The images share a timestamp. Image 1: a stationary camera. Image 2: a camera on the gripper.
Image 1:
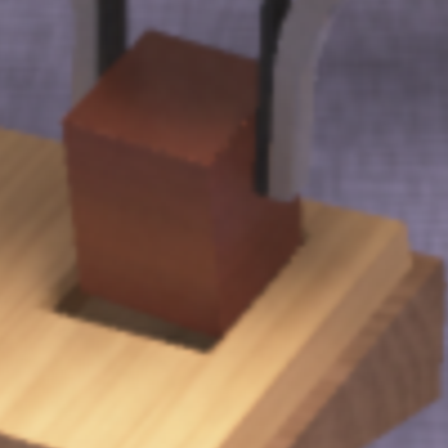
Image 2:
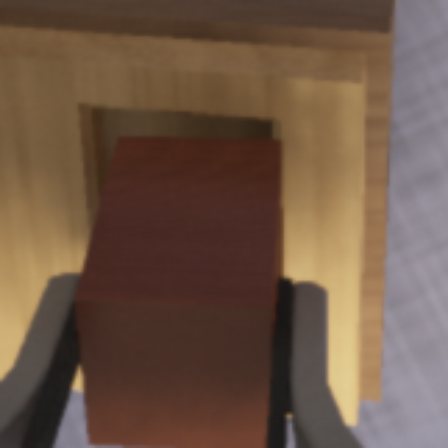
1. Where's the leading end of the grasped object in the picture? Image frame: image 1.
(191, 268)

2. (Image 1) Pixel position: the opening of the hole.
(173, 270)

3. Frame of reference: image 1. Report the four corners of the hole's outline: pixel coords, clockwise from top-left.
(142, 199), (299, 237), (205, 346), (47, 304)

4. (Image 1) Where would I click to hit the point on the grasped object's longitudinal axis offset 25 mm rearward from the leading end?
(178, 118)

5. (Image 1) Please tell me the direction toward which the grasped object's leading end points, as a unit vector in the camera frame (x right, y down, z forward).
[0.19, 0.76, 0.62]

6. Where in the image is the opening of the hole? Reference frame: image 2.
(182, 196)

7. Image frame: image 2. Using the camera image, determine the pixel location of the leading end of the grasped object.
(202, 204)

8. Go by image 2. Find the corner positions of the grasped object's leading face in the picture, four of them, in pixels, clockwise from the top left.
(118, 134), (282, 139), (283, 271), (127, 265)

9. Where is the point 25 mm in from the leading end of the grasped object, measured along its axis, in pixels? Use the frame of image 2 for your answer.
(180, 352)

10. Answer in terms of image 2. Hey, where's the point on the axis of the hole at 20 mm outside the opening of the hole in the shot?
(146, 306)

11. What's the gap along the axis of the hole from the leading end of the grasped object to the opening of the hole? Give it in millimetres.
1.2 mm

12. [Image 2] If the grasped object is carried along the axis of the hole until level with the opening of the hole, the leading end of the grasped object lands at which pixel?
(204, 198)

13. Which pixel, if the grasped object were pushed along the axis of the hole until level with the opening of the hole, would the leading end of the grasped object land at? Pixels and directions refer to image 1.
(193, 275)

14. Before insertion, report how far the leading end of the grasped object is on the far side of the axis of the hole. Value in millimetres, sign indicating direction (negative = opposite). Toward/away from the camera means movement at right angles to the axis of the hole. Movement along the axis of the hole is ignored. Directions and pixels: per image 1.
-1.8

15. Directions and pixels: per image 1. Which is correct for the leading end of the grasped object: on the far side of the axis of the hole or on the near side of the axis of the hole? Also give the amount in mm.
near side, 1.8 mm

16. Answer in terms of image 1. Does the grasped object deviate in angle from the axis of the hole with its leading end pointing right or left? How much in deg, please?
left, 4.4°

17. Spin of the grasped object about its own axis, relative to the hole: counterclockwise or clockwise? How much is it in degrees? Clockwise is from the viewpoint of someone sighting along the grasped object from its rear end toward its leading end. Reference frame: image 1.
0.0°

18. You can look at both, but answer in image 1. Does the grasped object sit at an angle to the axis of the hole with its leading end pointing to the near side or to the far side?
far side

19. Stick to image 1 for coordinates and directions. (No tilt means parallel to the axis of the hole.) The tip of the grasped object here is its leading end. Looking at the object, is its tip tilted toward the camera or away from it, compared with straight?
away
